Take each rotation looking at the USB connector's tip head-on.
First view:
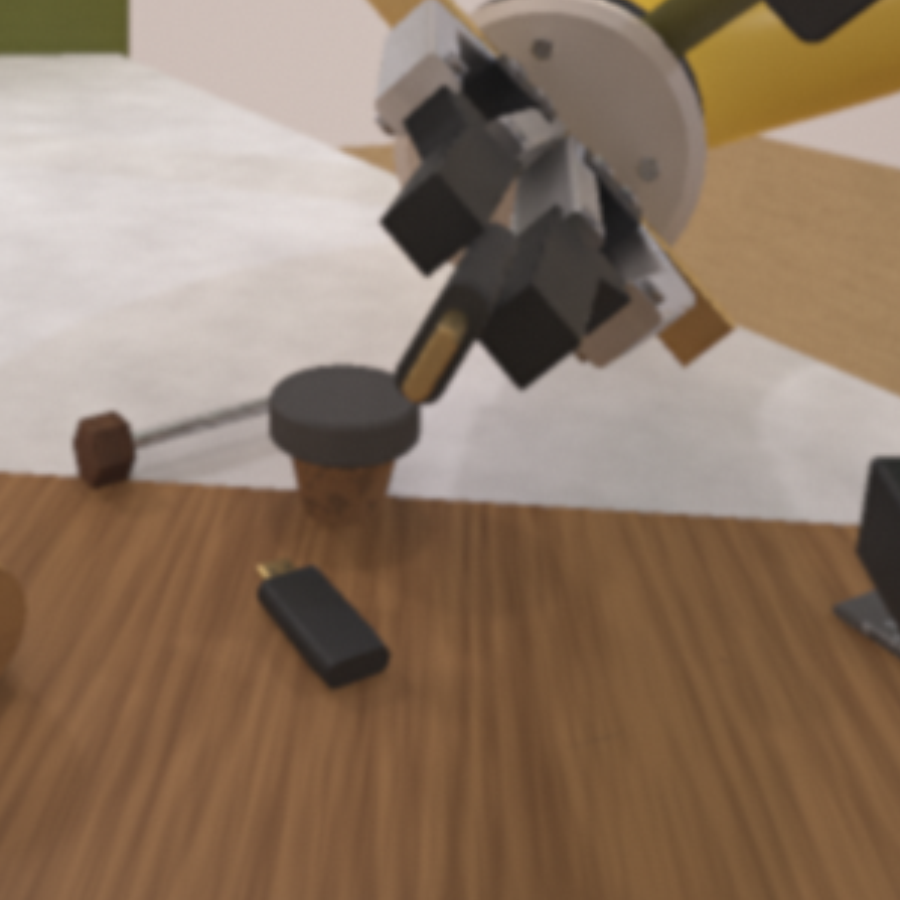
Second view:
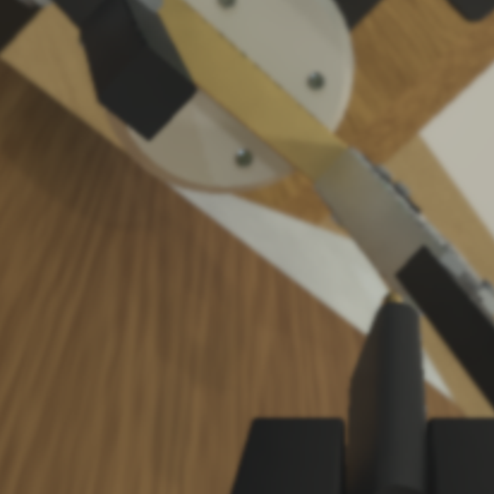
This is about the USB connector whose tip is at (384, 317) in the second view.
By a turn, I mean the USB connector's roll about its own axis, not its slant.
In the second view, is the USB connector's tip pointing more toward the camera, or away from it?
Away
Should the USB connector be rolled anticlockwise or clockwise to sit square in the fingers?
Clockwise
